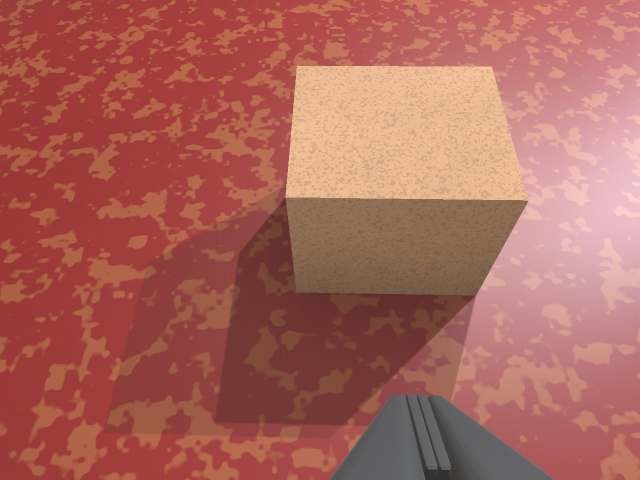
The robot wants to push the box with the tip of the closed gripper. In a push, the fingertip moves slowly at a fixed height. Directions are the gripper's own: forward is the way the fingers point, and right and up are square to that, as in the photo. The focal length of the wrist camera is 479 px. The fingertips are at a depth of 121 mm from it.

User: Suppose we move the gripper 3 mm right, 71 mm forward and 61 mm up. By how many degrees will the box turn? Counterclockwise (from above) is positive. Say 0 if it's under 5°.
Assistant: 0

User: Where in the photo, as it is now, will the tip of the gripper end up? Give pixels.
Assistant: (398, 153)

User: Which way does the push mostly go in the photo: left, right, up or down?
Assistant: up

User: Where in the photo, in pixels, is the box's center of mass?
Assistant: (389, 184)

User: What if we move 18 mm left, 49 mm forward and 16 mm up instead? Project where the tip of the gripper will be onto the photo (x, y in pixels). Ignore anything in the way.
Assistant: (340, 291)

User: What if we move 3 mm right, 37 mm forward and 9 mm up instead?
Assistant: (406, 325)
